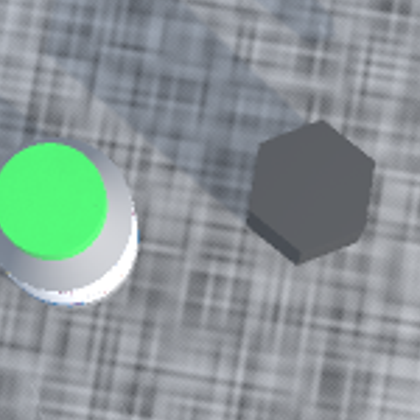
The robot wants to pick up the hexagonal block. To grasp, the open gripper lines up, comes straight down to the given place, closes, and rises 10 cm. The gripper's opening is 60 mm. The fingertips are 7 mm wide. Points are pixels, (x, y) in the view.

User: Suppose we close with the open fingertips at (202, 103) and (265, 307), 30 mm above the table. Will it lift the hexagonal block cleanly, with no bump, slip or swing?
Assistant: No
